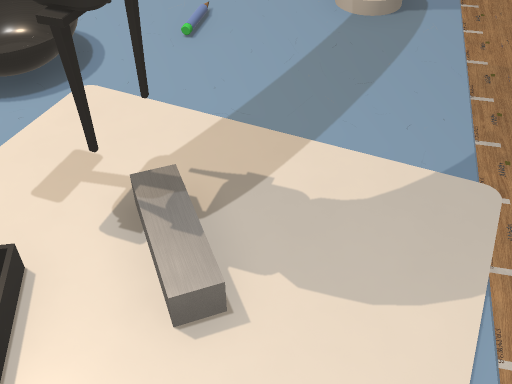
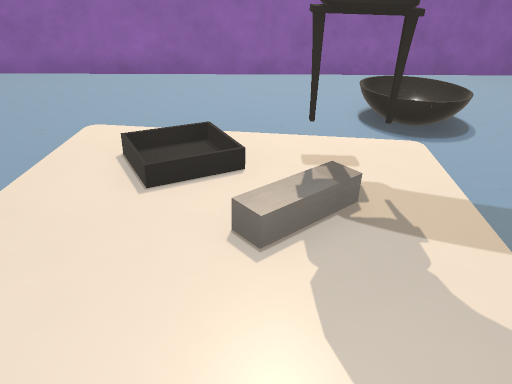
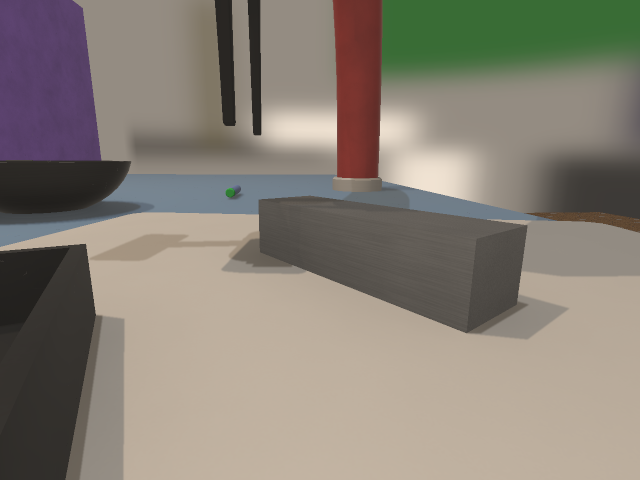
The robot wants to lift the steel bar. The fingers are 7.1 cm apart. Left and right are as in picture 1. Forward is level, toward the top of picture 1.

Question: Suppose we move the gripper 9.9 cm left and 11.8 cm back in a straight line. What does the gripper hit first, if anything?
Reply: Nothing
